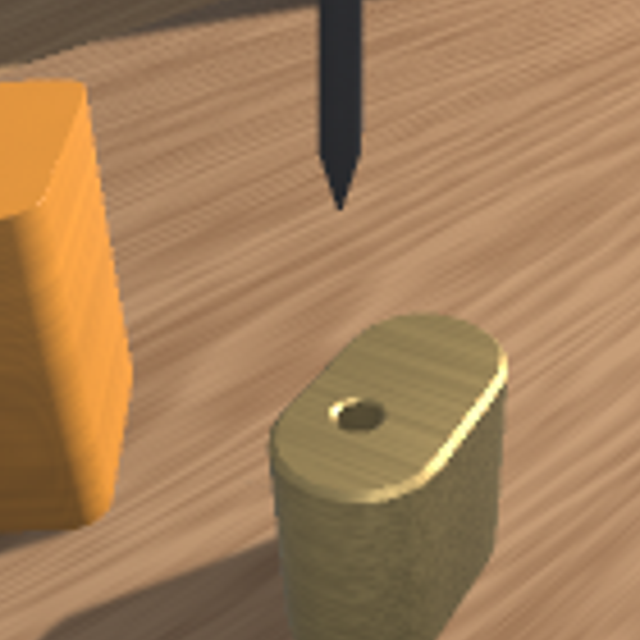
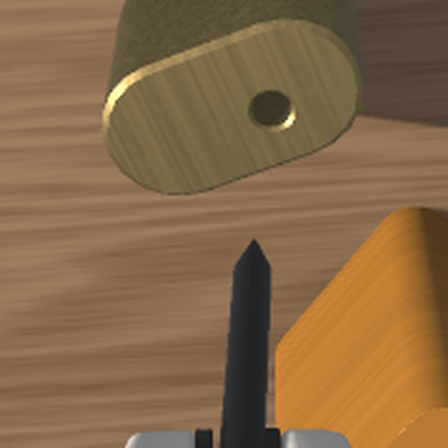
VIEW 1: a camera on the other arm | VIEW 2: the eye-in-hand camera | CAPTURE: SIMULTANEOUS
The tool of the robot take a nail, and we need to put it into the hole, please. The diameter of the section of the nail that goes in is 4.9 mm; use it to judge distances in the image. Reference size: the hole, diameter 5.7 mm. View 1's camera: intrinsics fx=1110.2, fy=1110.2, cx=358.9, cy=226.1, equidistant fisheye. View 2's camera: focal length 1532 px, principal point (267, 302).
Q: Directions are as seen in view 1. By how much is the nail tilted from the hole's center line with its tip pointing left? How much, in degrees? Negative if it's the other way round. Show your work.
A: Tip at (339, 208)
20 mm back along its center line: (340, 43)
If it were straight, that would be at (332, 43)
The difference has a component of 7.5 px right
At about 9.54 px/mm, that's 7.5 / 9.54 = 0.8 mm
Its rear end leans asin(0.8 / 20) = 2° that way, so its tip points left
Final answer: 2
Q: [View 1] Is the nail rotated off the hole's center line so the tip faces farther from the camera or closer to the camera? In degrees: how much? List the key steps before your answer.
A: Tip at (339, 208)
20 mm back along its center line: (340, 43)
If it were straight, that would be at (332, 43)
The difference has a component of 0.2 px closer to the camera
At about 3.47 px/mm, that's 0.2 / 3.47 = 0.1 mm
Its rear end leans asin(0.1 / 20) = 0° that way
Final answer: 0°
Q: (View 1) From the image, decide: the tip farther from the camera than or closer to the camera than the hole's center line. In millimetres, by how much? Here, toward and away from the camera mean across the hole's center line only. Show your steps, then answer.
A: View 1: tip at (339, 208), hole at (358, 414)
View 2: tip at (254, 241), hole at (271, 111)
Let g be the gap along the axis, d the offset away from view 1's camera, and s the offset to the right in view 1
s ≈ -1.2 mm
In view 1 it looks 23.3 mm out along the axis: 0.76 g + 0.65 d = 23.3
In view 2 it looks -2.6 mm across the axis (right is positive): -0.6 d - 0.8 s = -2.6
Solving: g = 25.6 mm, d = 5.9 mm
Final answer: farther, 5.9 mm
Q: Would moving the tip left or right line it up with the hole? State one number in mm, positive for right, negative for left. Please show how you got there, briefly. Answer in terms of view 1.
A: Tip at (339, 208), hole at (358, 414)
Gap along the axis ≈ 25.6 mm
Pushed straight in, it lands at (347, 384)
Its miss has a component of 9.8 px left
Scale that way ≈ 8.08 px/mm
Offset = 9.8 / 8.08 = 1.2 mm
Final answer: 1.2
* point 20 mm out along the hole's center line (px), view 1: (353, 278)
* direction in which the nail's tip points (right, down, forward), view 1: [-0.01, 0.86, 0.52]
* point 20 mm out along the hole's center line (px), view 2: (273, 183)
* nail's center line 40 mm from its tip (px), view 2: (242, 434)
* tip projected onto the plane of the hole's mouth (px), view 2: (254, 145)
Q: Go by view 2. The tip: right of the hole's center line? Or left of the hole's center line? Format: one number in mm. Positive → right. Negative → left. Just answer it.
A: -2.5
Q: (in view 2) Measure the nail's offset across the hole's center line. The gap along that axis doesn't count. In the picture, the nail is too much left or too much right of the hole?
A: Too much left
